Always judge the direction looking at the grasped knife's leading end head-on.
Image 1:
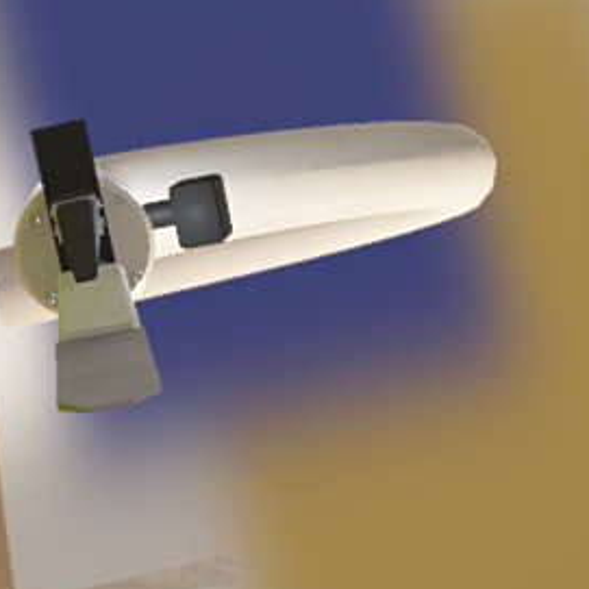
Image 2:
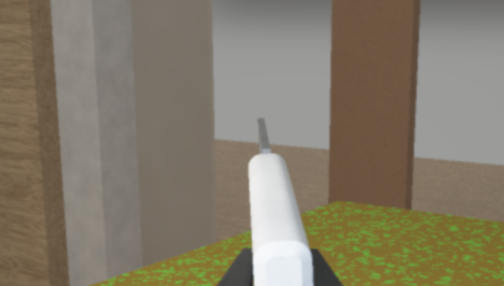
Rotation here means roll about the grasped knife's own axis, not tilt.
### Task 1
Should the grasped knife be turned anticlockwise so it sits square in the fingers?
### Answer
yes
